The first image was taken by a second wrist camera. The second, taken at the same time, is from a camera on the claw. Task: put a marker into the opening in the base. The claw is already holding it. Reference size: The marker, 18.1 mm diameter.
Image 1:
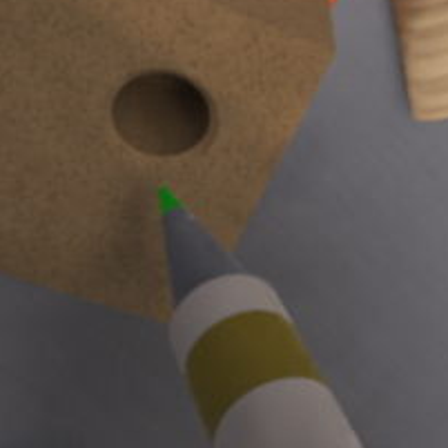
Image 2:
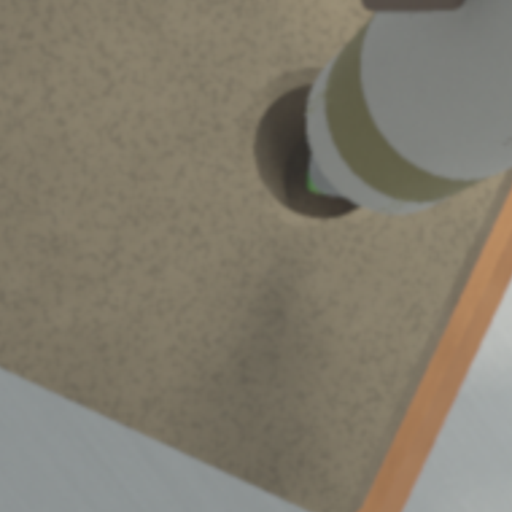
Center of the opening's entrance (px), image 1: (160, 120)
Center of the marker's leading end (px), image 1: (162, 190)
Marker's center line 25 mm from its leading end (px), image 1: (198, 264)
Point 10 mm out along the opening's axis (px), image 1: (155, 146)
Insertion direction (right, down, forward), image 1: [-0.10, -0.53, 0.84]
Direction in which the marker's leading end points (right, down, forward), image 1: [-0.40, -0.48, 0.78]
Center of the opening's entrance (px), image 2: (319, 149)
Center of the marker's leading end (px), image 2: (314, 184)
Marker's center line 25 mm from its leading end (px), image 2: (356, 153)
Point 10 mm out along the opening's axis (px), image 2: (310, 136)
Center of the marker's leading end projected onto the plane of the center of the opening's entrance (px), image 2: (327, 199)
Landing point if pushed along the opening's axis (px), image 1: (168, 150)
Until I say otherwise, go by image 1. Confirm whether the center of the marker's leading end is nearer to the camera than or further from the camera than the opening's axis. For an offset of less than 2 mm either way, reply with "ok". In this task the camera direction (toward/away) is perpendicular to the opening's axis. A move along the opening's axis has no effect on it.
Further
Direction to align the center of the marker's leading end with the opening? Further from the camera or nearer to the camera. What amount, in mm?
7 mm nearer
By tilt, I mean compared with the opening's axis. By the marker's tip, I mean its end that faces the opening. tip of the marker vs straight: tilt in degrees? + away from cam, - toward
+5°
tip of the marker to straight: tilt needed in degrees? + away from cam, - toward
-5°
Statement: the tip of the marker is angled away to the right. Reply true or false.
false
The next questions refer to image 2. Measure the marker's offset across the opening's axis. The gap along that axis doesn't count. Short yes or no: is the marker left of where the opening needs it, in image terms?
No
